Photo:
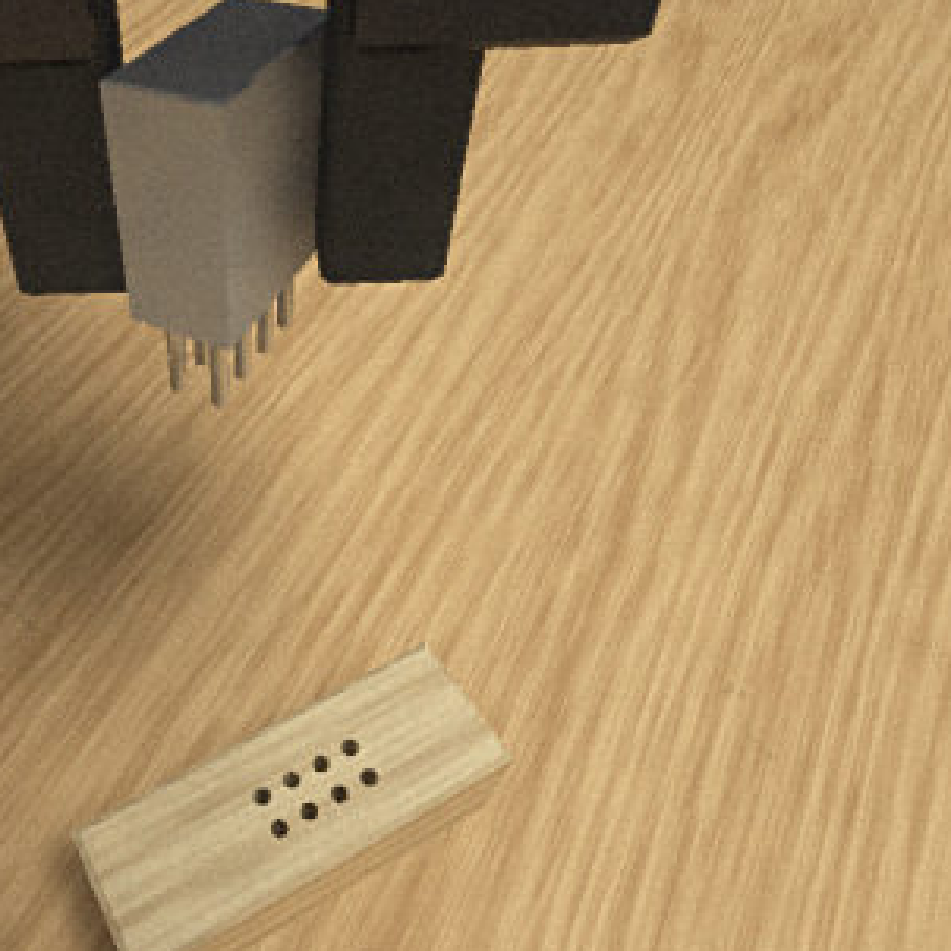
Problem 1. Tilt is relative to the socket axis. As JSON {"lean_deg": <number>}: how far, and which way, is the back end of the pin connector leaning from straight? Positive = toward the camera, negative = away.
{"lean_deg": -6}

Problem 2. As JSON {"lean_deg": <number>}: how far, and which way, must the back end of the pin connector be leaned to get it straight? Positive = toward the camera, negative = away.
{"lean_deg": 6}

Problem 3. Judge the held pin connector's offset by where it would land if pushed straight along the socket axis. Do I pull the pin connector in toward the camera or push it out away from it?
Pull it in toward the camera, 29.5 mm.

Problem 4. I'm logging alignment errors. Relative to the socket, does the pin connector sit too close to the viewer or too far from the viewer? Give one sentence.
It sits too far from the viewer.

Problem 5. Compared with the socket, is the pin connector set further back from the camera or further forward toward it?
Further back

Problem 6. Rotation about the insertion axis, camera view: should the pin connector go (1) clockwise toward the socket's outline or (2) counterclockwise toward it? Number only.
1

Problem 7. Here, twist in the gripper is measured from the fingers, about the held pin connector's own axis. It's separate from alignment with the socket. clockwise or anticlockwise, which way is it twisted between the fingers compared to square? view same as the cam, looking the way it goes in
clockwise

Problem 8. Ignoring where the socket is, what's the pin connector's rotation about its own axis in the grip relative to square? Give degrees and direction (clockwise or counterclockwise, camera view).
30° clockwise

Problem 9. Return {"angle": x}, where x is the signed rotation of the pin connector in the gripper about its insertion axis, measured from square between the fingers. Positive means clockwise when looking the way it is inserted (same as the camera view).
{"angle": 30}

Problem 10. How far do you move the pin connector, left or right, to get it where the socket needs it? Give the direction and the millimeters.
11.3 mm right
